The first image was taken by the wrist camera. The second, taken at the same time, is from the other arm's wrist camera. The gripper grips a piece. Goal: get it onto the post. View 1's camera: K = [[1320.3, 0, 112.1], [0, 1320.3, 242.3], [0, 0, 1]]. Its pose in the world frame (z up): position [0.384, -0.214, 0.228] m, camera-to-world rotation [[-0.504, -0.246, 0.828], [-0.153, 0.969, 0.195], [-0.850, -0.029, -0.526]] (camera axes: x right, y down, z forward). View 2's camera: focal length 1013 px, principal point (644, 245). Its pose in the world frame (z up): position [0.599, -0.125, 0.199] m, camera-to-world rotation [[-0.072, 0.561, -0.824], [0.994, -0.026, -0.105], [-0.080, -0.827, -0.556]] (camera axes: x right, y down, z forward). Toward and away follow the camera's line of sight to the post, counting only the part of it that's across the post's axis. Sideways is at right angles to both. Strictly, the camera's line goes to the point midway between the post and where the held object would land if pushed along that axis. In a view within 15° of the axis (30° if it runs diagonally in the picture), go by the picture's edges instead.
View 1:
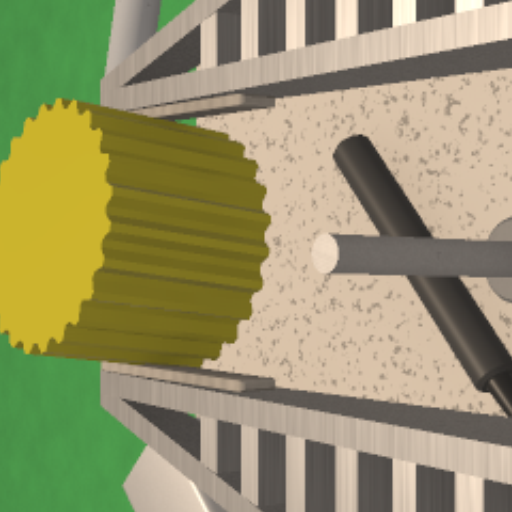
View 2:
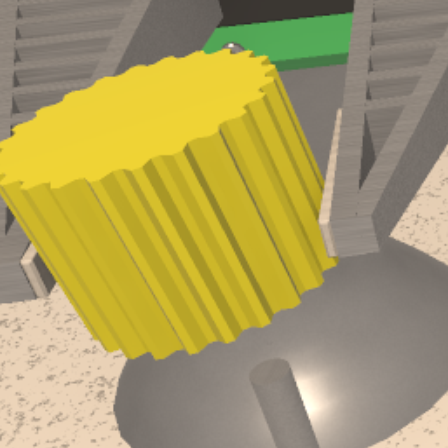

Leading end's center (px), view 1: (194, 249)
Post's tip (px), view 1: (325, 253)
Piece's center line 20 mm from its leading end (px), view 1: (49, 226)
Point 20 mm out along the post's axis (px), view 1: (193, 249)
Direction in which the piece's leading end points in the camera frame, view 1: [0.84, 0.13, 0.52]
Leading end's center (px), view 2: (221, 273)
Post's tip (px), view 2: (269, 371)
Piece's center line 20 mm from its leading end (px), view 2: (139, 118)
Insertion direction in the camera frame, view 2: [0.08, 0.83, 0.56]
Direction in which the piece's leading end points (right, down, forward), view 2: [0.18, 0.81, 0.56]
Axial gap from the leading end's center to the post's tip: 17 mm
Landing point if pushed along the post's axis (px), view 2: (265, 389)
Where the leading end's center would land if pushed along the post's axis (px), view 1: (307, 253)
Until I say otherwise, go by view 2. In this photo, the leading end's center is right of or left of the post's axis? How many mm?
Left, 1 mm
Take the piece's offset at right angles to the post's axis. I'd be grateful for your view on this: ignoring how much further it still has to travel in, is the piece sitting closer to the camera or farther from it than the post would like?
closer
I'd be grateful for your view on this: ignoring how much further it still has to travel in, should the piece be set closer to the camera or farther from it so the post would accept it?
farther
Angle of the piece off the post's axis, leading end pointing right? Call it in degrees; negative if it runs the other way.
5.6
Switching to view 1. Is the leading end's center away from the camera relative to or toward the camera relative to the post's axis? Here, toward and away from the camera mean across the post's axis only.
Away
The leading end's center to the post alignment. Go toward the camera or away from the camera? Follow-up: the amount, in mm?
Toward, 3 mm
